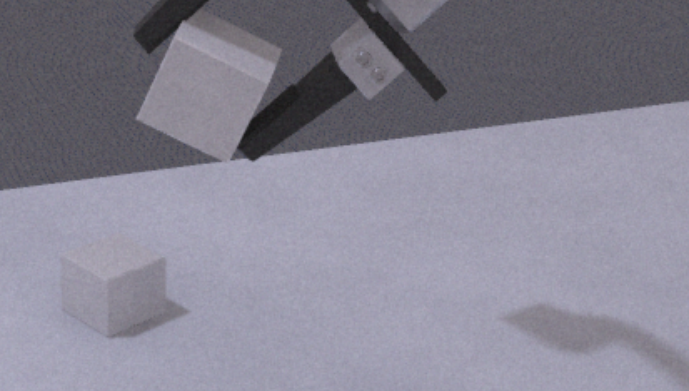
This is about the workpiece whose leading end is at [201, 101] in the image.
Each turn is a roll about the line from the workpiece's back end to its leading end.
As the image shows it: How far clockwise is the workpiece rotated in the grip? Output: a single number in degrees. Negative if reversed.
-23
